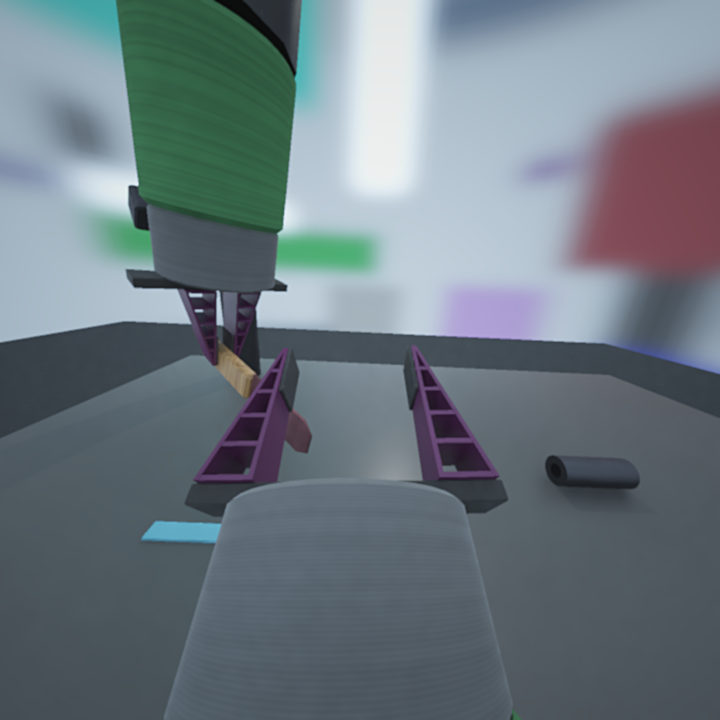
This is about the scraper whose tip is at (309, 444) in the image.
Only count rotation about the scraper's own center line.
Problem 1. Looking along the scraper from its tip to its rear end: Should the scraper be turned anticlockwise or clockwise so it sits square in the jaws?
Anticlockwise
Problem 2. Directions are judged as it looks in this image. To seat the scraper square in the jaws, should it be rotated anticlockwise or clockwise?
Anticlockwise
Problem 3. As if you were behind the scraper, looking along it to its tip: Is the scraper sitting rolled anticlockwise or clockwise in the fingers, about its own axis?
Anticlockwise
